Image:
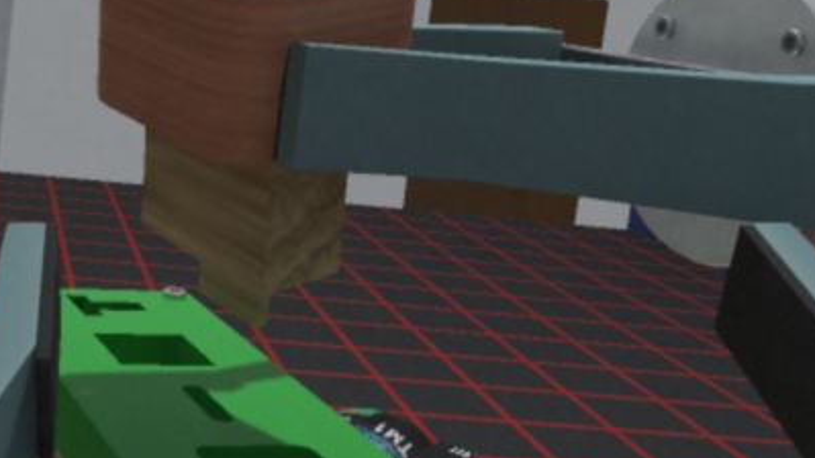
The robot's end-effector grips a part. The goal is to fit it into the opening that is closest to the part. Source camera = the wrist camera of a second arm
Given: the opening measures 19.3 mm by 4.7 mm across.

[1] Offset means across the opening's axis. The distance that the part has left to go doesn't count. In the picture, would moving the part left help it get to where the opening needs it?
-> Yes
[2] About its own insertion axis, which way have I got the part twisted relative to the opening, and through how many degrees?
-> Counterclockwise, through 18 degrees.
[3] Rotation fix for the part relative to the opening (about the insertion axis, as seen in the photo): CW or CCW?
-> CW
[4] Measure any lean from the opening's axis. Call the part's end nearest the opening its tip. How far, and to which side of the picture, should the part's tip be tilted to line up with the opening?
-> 3° to the left
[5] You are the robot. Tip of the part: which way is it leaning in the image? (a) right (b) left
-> a
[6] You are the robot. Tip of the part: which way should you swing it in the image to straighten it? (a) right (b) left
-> b
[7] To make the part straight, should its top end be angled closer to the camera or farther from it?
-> It should be angled farther from the camera.
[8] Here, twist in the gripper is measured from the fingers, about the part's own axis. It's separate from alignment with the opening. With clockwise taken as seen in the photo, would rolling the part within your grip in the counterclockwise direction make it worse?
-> Yes
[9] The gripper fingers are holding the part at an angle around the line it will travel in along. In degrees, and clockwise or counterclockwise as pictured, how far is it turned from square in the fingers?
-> 17 degrees, counterclockwise
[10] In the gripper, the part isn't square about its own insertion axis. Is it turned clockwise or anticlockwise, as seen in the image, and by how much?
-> anticlockwise, 17°
